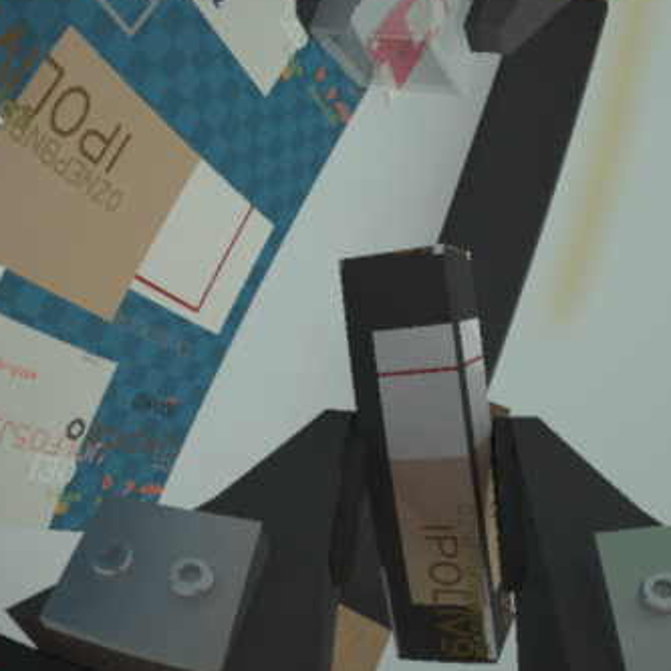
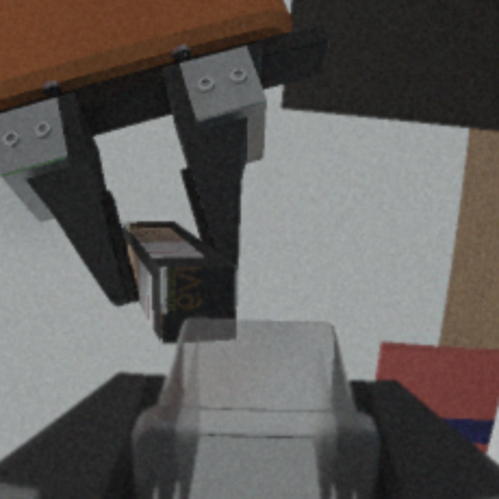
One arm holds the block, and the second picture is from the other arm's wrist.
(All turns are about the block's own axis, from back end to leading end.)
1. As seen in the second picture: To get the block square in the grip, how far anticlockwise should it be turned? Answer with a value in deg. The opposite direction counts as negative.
17
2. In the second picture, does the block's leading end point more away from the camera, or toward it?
Toward
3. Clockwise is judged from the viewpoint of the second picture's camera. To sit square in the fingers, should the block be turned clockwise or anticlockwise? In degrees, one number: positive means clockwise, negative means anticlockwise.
-17
